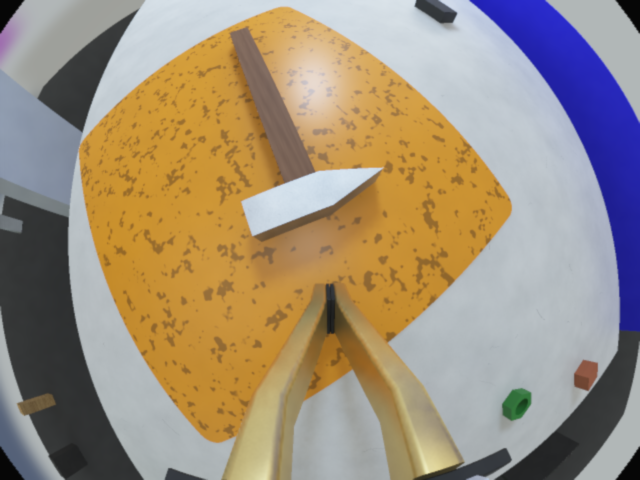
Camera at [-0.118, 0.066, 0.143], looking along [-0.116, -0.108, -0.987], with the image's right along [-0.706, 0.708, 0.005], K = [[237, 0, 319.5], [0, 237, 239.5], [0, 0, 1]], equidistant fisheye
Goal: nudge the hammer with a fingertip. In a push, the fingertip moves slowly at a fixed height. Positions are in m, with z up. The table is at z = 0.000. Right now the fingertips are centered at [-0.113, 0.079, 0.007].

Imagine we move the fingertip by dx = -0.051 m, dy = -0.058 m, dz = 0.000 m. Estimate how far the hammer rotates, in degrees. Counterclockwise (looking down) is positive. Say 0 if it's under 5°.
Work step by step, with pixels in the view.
The push goes from [329, 300] to [319, 174].
In the view, it goes mostly up.
The center of mass is at [296, 181].
The push's line passes right of the center of mass.
Pushing up, right of the center of mass, turns it counterclockwise.
Answer: 14
